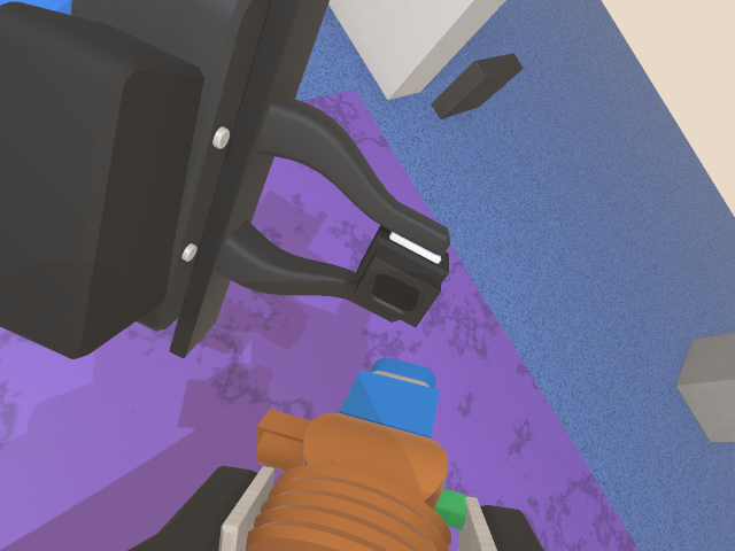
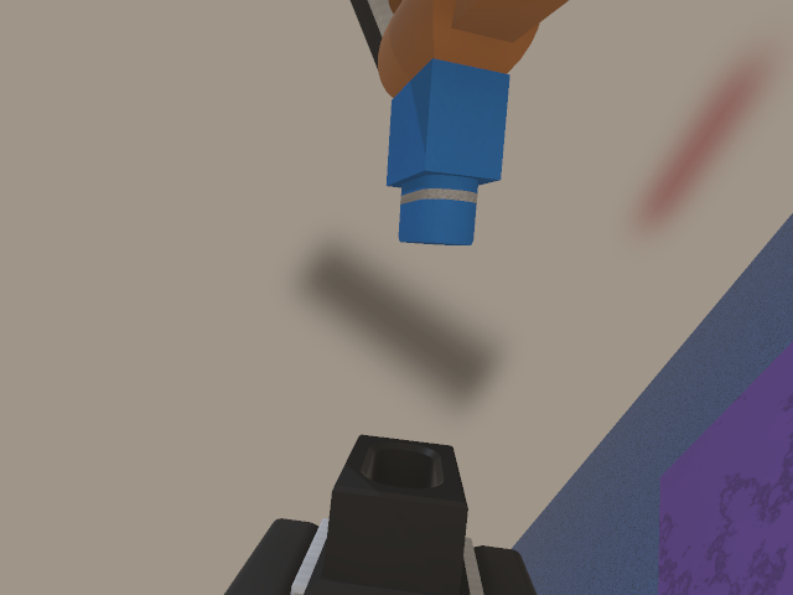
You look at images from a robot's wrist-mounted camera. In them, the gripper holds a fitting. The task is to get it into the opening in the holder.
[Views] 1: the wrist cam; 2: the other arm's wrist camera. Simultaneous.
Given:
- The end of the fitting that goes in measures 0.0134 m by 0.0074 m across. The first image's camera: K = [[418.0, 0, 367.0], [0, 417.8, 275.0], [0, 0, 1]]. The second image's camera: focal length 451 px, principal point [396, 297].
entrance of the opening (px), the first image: [395, 294]
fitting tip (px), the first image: [403, 375]
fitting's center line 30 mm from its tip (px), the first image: [364, 495]
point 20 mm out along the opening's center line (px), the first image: [385, 339]
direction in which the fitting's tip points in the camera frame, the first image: [0.27, -0.37, 0.89]
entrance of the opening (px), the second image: [403, 462]
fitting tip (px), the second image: [433, 243]
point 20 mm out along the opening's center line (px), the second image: [421, 296]
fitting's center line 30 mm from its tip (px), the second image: [450, 7]
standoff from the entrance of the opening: 27 mm
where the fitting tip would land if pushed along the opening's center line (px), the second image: [411, 448]
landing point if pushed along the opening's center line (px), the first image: [413, 306]
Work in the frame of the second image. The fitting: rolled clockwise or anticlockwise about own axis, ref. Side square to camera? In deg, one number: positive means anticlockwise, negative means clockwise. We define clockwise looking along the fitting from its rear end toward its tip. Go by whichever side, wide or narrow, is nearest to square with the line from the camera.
22
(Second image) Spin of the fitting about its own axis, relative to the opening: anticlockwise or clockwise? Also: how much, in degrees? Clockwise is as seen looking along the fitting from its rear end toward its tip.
anticlockwise, 21 degrees
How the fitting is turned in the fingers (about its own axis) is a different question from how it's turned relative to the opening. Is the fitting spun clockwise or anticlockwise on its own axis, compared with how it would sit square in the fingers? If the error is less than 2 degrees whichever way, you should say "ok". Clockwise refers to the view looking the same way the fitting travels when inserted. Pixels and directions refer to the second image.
ok
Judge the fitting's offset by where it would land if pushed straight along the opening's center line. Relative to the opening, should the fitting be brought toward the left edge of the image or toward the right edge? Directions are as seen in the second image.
It should be brought toward the left edge.
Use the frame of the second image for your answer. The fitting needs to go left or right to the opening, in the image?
Left
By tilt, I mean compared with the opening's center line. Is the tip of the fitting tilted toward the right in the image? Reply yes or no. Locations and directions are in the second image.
yes
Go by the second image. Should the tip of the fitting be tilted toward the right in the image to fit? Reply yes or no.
no
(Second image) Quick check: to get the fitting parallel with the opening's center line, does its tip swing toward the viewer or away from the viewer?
toward
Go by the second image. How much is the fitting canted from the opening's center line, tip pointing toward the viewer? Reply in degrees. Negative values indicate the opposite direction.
-7
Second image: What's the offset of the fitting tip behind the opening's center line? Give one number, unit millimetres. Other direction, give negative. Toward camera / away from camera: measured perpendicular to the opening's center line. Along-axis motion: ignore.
6
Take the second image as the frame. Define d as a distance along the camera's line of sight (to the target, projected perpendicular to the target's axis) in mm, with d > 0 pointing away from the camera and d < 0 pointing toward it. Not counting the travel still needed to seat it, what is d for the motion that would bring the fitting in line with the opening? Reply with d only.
-6
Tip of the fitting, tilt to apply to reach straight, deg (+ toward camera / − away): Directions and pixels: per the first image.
4°
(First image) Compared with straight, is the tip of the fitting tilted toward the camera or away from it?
The tip is tilted 4° away from the camera.
